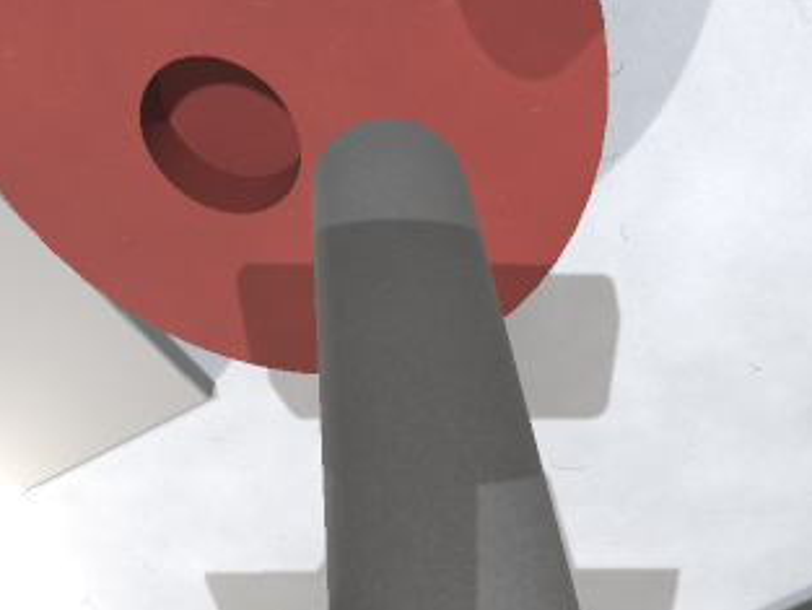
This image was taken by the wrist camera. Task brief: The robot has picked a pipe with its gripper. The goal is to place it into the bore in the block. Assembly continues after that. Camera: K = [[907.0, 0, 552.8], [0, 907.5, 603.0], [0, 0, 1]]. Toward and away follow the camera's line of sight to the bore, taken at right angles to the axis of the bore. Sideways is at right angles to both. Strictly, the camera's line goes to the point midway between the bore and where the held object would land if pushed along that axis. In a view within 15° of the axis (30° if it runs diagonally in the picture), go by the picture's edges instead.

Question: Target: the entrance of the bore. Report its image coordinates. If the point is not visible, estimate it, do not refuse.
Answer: [222, 140]
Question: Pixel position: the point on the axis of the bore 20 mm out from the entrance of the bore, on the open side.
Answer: [197, 198]
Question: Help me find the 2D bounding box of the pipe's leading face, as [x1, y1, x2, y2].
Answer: [311, 118, 469, 271]
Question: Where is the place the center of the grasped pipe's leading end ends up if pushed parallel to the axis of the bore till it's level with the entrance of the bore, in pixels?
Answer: [399, 150]
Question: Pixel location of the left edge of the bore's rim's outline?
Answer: [140, 105]
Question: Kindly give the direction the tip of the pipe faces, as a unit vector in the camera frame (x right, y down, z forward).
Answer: [-0.18, -0.77, 0.61]
